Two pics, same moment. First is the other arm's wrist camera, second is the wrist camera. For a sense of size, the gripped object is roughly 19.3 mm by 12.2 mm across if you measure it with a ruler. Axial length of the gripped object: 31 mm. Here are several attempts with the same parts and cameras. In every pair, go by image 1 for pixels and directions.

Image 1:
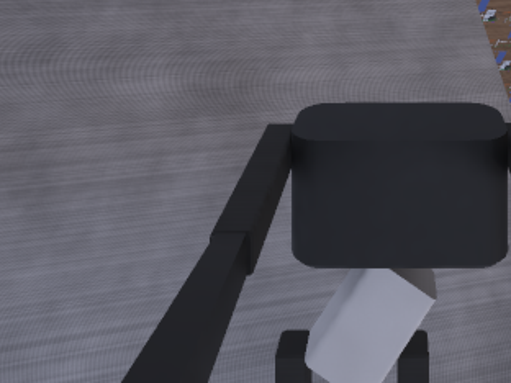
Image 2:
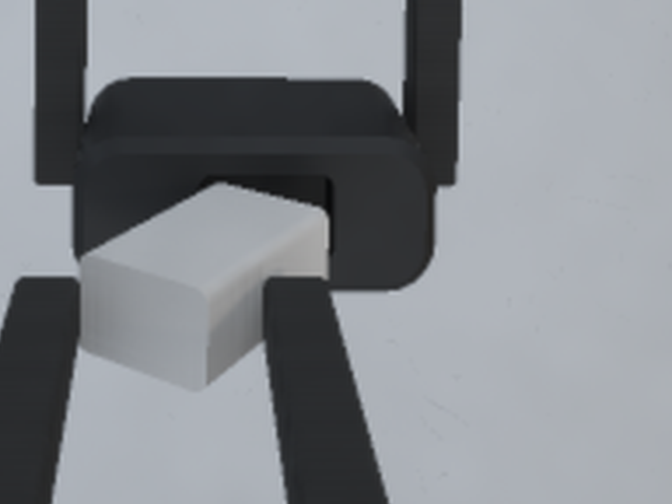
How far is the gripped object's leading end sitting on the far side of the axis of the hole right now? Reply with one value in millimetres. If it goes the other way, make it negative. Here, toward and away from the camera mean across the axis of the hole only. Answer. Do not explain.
0.3
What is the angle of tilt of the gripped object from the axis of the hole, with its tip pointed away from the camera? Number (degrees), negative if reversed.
2
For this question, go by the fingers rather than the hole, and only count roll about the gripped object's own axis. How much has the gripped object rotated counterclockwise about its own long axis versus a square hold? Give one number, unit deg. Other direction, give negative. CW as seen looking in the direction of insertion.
-1
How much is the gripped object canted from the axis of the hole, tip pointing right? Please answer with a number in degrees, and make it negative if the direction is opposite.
34
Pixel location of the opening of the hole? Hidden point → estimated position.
[405, 242]

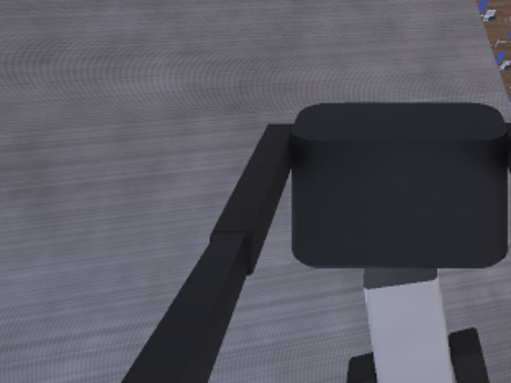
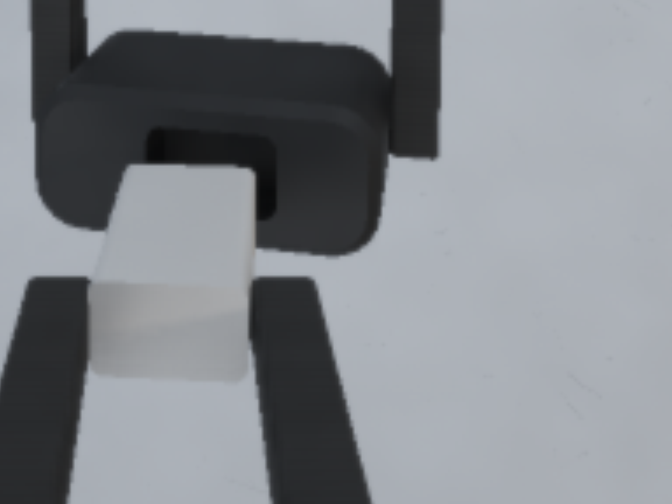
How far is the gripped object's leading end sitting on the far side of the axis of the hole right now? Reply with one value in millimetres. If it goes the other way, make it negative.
1.7
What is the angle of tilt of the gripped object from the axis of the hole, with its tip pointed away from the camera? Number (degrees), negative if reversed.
-3
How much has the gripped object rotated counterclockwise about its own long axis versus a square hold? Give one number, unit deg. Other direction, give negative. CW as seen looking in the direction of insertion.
1
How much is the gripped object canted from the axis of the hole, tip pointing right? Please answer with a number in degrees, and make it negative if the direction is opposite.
-8
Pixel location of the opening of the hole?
[405, 242]

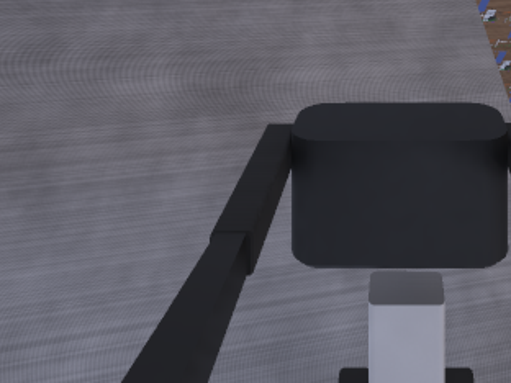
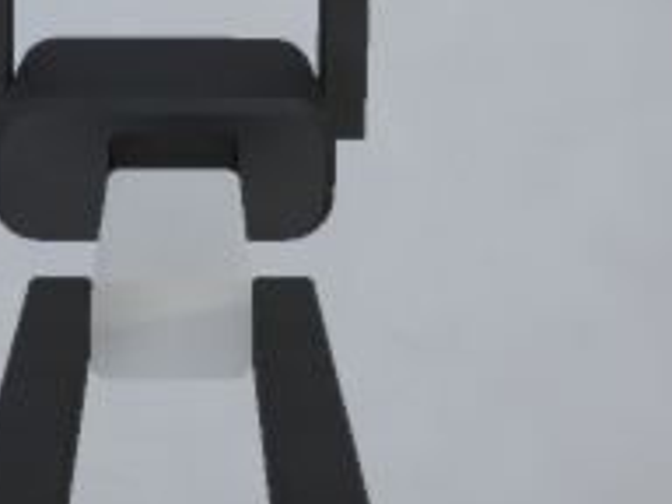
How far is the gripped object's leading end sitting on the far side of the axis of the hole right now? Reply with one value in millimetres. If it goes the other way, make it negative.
0.3
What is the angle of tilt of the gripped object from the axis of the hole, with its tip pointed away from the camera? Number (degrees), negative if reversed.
0
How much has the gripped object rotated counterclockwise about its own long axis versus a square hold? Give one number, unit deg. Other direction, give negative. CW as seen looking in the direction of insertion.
0
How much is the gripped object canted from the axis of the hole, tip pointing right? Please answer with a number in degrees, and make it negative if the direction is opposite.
0
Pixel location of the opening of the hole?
[405, 242]

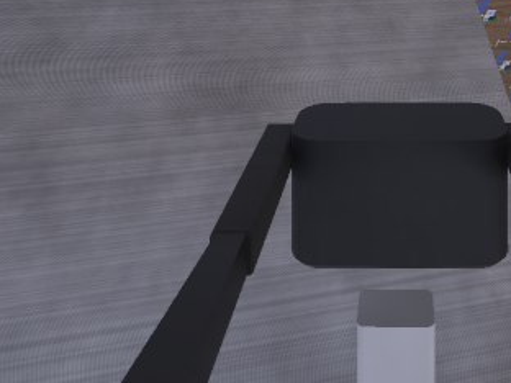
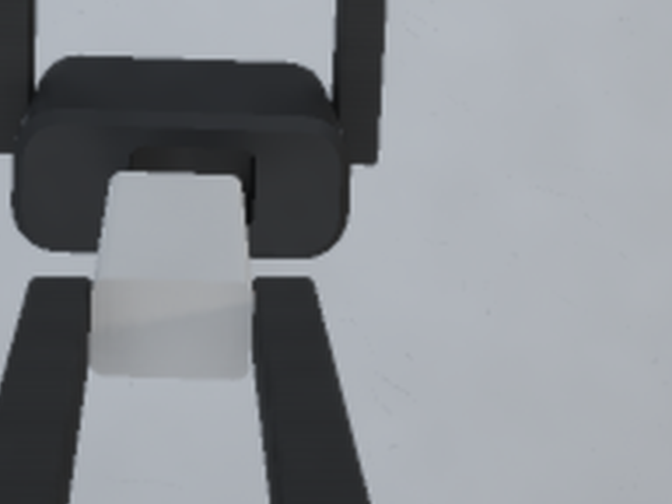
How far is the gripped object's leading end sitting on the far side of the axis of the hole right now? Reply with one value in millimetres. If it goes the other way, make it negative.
-2.2
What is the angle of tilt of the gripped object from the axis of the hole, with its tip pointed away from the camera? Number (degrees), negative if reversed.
-1
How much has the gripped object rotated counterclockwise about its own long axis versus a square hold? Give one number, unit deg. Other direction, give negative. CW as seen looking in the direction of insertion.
-2
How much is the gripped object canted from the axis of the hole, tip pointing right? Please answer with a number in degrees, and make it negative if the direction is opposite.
0
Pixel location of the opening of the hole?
[405, 242]

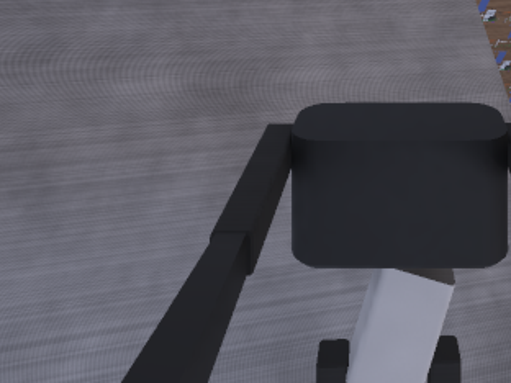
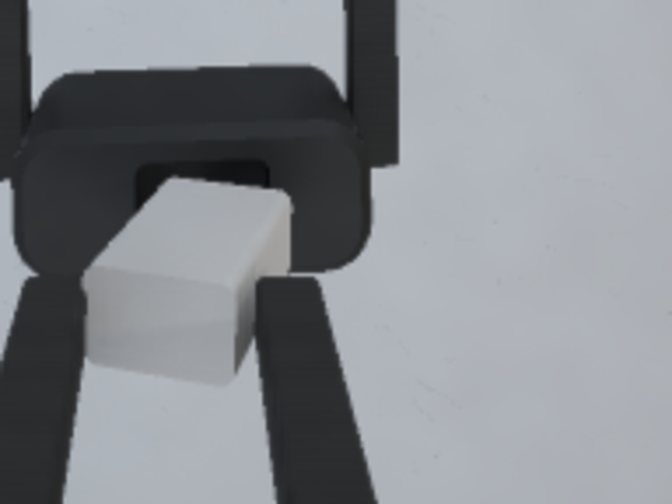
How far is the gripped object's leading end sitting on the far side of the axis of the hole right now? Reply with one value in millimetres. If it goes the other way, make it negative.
1.2
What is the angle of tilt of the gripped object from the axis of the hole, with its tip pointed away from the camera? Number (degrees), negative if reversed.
2
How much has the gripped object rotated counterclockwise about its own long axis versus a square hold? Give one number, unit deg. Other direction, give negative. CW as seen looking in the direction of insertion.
0
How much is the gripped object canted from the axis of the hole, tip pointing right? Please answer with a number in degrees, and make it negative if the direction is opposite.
18
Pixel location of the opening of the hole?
[405, 242]

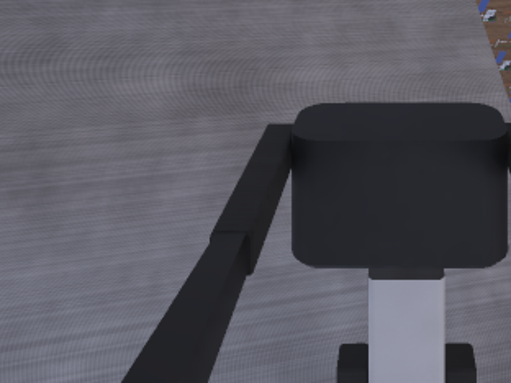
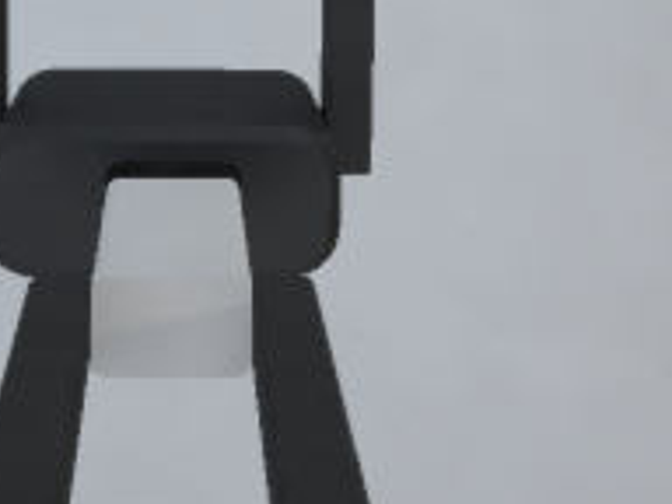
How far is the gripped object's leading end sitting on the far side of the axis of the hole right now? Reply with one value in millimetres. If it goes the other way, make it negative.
0.0
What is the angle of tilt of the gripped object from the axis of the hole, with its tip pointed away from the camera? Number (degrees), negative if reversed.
0
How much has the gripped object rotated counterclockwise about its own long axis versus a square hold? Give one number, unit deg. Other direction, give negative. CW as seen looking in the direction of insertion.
0
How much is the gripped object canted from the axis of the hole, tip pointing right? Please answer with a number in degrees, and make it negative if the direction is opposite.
0
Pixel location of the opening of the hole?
[405, 242]
